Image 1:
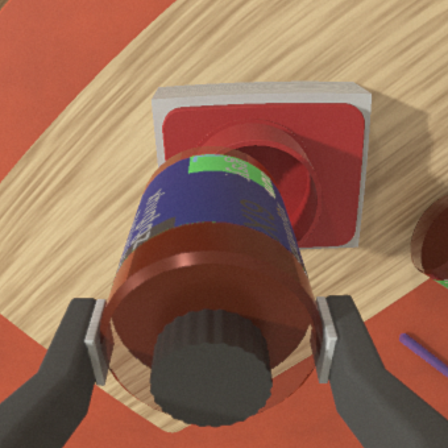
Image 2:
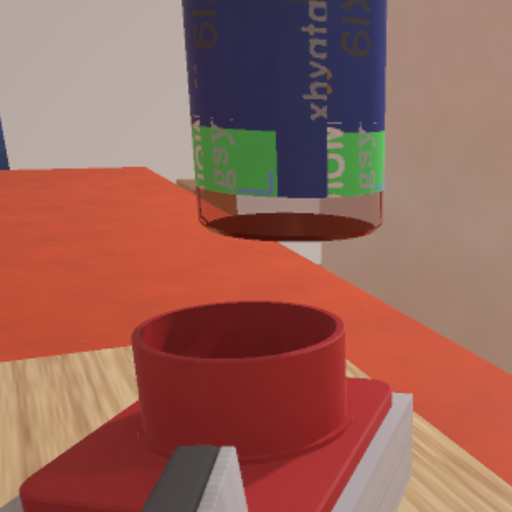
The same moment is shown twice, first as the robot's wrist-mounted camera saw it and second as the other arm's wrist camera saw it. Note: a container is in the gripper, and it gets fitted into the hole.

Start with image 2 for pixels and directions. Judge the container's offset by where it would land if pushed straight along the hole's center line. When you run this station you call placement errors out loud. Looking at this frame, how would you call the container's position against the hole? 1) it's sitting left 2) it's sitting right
2
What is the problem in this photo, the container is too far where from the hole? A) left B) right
B
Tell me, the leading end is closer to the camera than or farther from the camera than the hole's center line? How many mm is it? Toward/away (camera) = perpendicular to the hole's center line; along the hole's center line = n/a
Farther, 14 mm
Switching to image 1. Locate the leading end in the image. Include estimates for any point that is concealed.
[211, 212]
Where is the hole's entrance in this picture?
[255, 205]
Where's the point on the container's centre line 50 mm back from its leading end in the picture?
[211, 280]
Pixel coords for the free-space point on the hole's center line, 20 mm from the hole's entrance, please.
[259, 225]
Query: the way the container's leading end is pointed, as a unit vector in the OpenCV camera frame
[0.00, -0.52, 0.85]
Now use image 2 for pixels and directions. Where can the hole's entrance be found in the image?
[241, 327]
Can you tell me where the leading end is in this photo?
[292, 225]
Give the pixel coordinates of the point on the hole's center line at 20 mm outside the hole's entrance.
[236, 262]
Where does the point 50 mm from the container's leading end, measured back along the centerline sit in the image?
[287, 52]
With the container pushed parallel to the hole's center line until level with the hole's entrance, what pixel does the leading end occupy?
[296, 312]
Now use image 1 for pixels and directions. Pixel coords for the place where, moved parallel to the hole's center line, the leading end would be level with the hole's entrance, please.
[211, 185]
